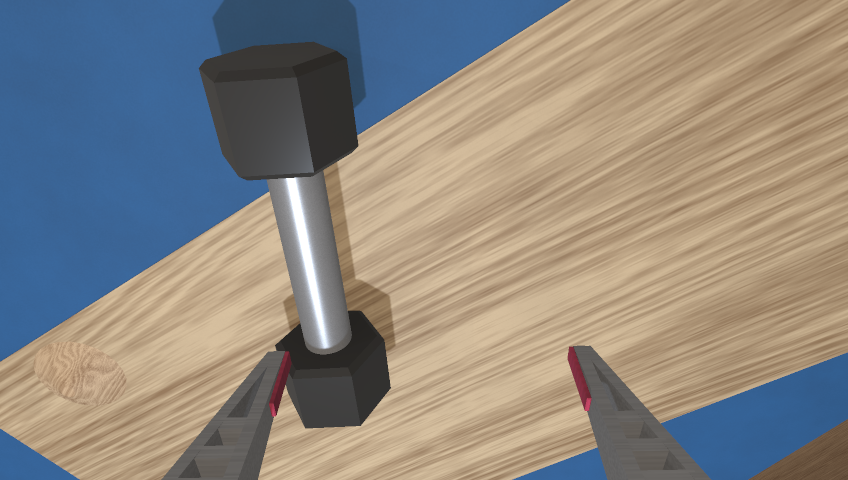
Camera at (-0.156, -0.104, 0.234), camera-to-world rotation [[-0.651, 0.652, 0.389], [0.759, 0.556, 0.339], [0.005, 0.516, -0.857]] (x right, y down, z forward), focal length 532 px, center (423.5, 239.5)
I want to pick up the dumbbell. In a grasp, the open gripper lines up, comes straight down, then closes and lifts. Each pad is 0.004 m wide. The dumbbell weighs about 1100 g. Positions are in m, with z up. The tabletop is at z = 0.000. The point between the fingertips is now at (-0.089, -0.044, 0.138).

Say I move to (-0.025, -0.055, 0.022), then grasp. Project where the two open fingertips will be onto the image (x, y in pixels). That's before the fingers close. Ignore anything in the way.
(248, 248) and (390, 245)

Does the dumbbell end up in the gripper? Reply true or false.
true
